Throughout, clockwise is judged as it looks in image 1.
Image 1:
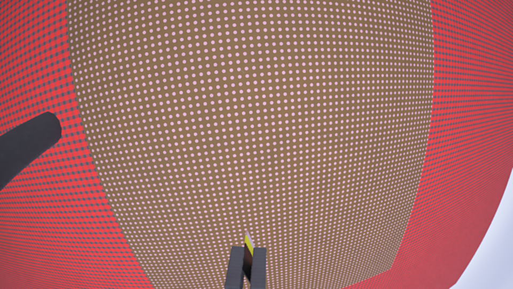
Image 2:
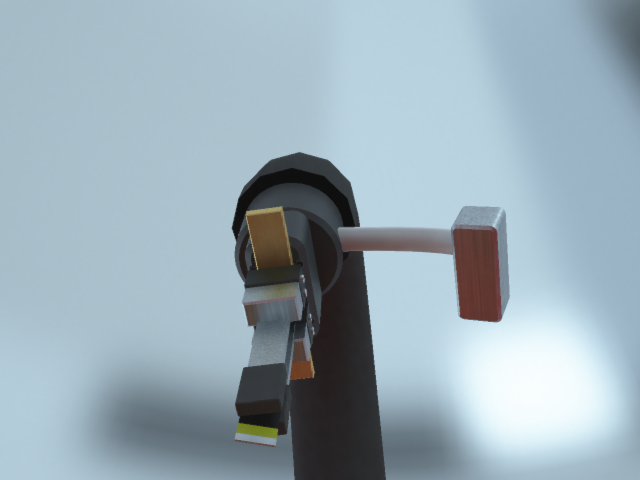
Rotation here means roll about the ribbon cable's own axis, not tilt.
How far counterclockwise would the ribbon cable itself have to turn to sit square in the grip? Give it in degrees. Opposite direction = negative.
-17.8
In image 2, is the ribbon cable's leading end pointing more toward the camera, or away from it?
toward
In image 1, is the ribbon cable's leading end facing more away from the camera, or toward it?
away
